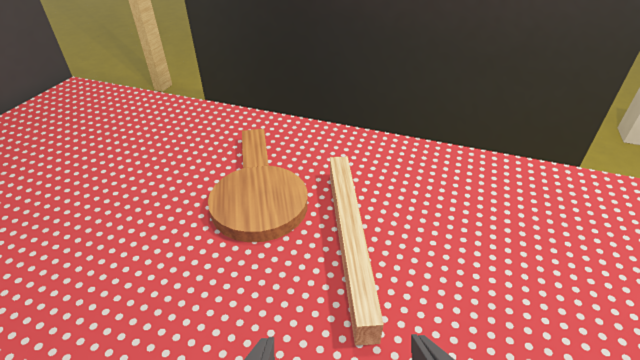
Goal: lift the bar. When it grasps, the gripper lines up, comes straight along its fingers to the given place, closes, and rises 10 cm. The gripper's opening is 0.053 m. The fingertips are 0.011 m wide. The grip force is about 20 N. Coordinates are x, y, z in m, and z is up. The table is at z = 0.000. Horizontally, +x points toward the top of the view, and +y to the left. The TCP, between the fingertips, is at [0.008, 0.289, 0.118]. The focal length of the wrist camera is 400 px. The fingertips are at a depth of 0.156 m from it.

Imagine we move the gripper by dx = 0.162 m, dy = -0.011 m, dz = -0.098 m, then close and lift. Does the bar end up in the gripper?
Yes.

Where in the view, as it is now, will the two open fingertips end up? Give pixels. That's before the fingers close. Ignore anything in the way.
[312, 224] and [374, 224]

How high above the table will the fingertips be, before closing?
0.020 m

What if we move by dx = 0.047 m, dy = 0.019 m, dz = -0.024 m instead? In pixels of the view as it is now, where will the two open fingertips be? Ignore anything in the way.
[249, 286] and [351, 284]
